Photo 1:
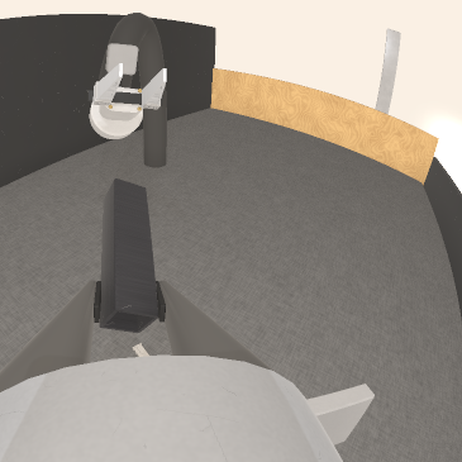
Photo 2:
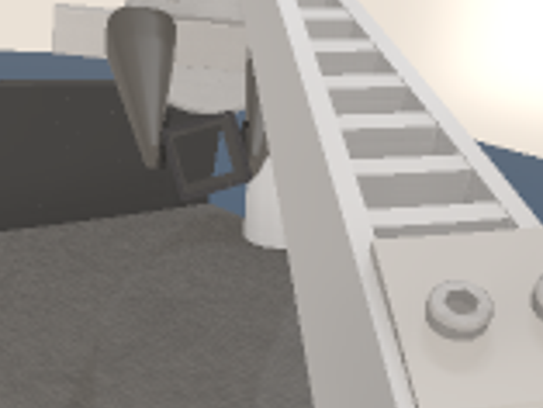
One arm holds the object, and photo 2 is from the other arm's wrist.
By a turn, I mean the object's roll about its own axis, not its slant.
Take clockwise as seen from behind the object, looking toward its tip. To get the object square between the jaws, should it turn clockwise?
No
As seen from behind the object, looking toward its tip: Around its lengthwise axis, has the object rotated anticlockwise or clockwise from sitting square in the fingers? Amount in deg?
Clockwise, 21.7°
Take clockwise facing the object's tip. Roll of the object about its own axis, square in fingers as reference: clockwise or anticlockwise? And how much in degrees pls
Anticlockwise, 21.7°
